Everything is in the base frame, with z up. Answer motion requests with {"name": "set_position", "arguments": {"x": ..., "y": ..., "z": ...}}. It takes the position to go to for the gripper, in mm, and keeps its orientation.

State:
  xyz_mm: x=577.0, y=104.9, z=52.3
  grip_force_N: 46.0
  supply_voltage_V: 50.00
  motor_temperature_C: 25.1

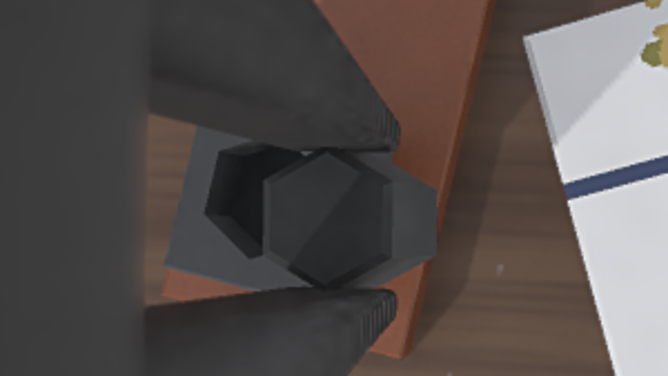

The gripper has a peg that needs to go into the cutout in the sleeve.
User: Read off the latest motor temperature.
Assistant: 25.1 C
